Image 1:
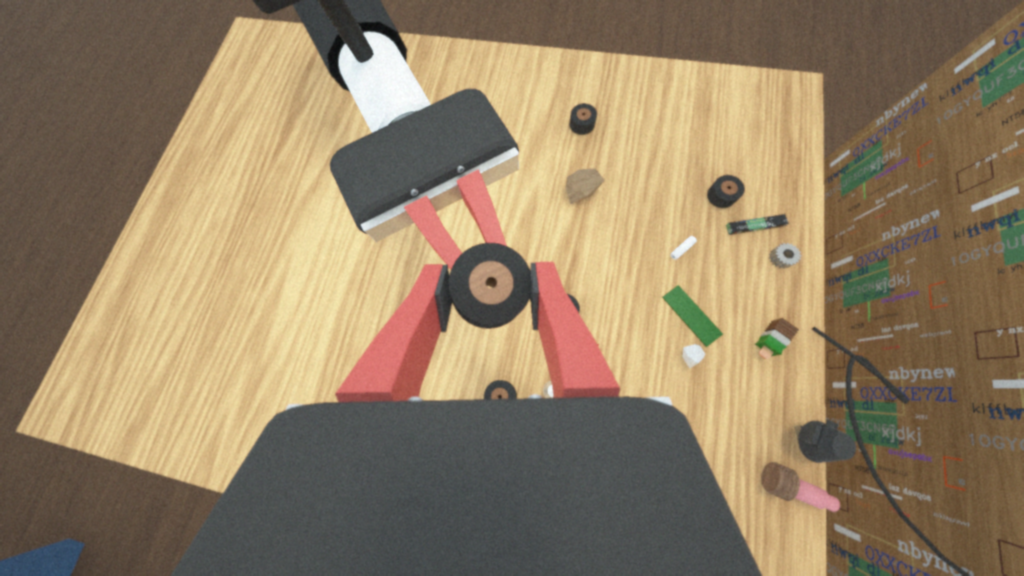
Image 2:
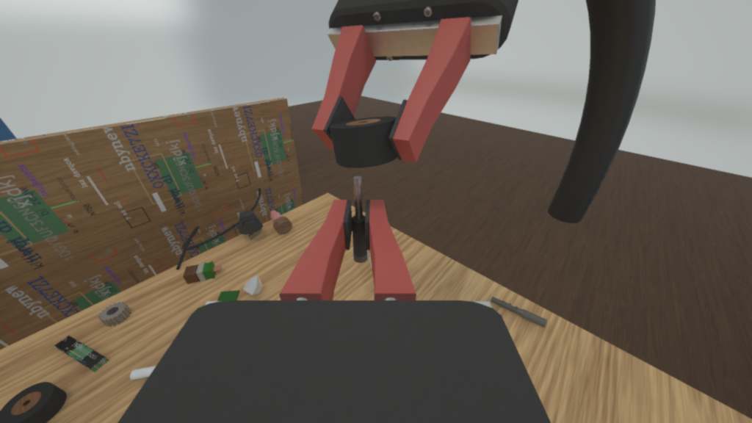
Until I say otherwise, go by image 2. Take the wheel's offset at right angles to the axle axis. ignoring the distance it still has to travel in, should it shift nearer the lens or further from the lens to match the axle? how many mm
nearer the lens, 4 mm
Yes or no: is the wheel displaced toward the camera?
No
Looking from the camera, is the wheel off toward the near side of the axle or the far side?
Far side
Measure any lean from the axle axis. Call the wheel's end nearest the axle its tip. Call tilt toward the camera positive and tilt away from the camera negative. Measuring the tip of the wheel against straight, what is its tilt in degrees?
+4°
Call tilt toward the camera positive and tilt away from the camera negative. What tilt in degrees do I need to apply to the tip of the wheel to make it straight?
-4°
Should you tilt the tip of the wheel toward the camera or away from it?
away
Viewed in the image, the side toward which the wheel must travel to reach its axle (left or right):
Left
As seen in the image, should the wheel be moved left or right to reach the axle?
Left
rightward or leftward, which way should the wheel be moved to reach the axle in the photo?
leftward
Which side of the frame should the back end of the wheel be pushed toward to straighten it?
Right
